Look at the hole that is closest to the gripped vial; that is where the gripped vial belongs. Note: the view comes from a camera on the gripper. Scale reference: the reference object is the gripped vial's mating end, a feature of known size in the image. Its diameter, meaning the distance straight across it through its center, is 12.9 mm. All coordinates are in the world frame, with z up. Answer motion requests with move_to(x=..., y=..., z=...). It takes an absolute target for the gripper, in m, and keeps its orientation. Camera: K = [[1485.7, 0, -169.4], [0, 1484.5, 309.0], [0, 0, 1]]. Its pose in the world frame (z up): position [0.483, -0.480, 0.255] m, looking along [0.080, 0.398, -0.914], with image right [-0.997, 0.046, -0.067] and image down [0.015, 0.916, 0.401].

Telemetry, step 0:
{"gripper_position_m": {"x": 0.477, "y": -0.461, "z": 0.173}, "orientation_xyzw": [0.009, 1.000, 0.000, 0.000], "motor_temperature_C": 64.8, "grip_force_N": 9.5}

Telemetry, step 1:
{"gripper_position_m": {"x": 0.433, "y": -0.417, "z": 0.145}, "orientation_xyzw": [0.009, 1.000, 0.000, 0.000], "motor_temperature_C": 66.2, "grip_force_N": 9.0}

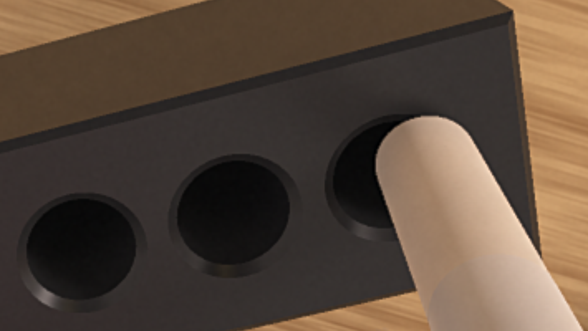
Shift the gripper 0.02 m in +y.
move_to(x=0.433, y=-0.397, z=0.145)
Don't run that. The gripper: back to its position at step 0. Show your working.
Now at {"x": 0.433, "y": -0.417, "z": 0.145}
Move by {"x": 0.044, "y": -0.044, "z": 0.028}
x: 0.433 + 0.044 = 0.477
y: -0.417 - 0.044 = -0.461
z: 0.145 + 0.028 = 0.173
So: move_to(x=0.477, y=-0.461, z=0.173)
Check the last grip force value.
9.0 N
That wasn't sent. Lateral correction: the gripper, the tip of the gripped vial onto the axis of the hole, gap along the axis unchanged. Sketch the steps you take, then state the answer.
Now at {"x": 0.433, "y": -0.417, "z": 0.145}
Move by {"x": 0.003, "y": 0.004, "z": 0.000}
x: 0.433 + 0.003 = 0.436
y: -0.417 + 0.004 = -0.413
z: 0.145 + 0.000 = 0.145
So: move_to(x=0.436, y=-0.413, z=0.145)
